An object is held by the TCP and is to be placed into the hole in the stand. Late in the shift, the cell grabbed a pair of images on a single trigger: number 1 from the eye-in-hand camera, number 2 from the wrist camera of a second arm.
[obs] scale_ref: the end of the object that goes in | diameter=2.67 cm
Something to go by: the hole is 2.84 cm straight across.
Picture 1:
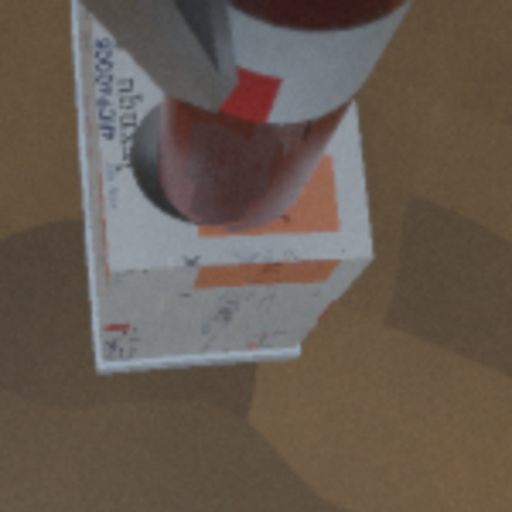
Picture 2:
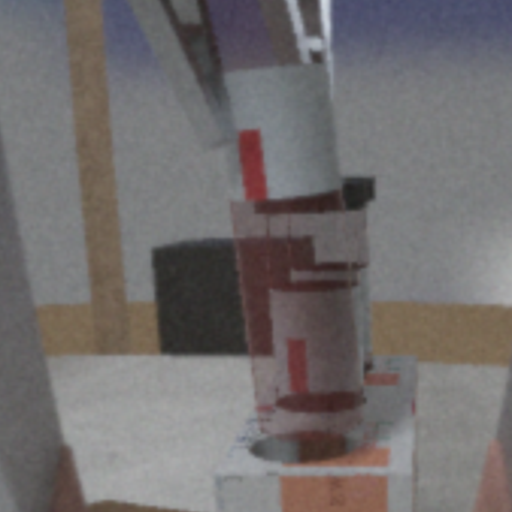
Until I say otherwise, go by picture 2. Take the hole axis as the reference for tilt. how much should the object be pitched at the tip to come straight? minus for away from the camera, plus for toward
+4°
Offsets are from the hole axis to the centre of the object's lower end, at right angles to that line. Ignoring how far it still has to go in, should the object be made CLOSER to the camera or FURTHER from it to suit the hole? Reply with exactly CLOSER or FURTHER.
FURTHER
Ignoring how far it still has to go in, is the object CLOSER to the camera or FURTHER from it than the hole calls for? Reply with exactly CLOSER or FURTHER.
CLOSER
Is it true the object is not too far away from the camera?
Yes
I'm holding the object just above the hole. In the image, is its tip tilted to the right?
Yes
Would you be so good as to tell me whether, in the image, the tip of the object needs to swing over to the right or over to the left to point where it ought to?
It needs to swing 3° over to the left.
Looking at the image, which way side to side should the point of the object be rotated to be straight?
Left
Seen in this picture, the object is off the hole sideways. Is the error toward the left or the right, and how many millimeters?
Toward the right, 2.6 mm
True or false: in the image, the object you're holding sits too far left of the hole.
False
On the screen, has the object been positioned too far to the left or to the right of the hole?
It has been positioned too far to the right.
